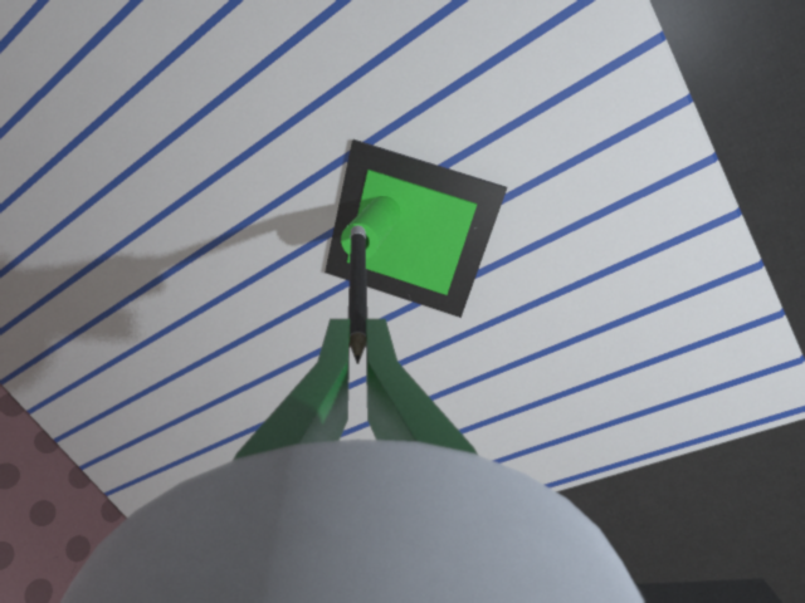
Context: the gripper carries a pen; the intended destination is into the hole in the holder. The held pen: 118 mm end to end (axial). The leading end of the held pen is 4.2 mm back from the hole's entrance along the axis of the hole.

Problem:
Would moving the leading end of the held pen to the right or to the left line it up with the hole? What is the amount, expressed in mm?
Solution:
left, 1 mm

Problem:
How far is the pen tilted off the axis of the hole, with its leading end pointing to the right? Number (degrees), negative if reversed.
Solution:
-16.1

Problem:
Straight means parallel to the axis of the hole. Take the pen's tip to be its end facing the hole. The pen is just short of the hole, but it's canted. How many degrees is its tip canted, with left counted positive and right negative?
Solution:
+16.1°

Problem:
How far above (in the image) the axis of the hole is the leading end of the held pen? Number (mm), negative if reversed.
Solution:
+7

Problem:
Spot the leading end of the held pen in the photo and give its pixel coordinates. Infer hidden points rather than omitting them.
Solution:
(357, 231)

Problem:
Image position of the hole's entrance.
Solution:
(359, 241)

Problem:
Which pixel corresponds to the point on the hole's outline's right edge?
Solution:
(369, 242)

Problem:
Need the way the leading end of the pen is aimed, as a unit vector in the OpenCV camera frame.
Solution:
[-0.07, -0.45, 0.89]

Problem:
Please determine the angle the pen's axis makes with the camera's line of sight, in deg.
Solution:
19.6°

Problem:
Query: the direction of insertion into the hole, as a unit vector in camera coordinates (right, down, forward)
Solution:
[0.21, -0.43, 0.88]

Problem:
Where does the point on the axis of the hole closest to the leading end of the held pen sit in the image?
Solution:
(357, 244)

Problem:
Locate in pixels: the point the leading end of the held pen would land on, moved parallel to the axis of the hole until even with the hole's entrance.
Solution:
(360, 229)
